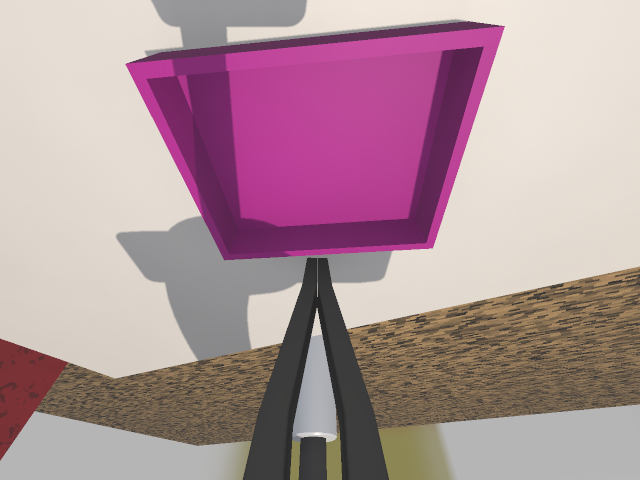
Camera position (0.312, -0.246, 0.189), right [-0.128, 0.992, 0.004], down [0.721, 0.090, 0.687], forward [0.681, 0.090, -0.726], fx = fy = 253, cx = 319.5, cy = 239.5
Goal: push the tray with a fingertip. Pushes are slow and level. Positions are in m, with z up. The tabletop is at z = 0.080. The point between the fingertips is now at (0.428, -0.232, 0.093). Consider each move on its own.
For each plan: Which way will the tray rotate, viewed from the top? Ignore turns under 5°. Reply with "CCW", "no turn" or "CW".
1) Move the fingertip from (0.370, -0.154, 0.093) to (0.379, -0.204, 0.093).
CW
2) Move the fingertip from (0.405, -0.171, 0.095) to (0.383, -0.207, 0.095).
CCW
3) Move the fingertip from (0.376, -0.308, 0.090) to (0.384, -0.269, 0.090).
CCW
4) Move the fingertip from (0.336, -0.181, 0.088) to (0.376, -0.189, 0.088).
CW
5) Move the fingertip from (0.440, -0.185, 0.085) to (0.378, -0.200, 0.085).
CCW
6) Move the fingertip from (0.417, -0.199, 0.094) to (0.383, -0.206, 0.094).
CCW
